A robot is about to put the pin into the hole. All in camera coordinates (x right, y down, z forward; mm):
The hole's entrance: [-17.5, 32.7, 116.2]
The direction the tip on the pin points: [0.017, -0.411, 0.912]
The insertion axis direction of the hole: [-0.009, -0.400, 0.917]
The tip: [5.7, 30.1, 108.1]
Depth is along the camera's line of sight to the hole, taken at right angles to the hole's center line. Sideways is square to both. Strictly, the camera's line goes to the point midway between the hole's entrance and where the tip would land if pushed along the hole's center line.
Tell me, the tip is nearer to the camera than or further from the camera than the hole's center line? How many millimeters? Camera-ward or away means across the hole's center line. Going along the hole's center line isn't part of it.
nearer, 7.2 mm

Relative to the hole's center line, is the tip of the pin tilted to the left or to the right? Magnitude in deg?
right, 1°

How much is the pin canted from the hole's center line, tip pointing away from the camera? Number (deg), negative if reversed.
-1

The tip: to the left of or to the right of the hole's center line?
right
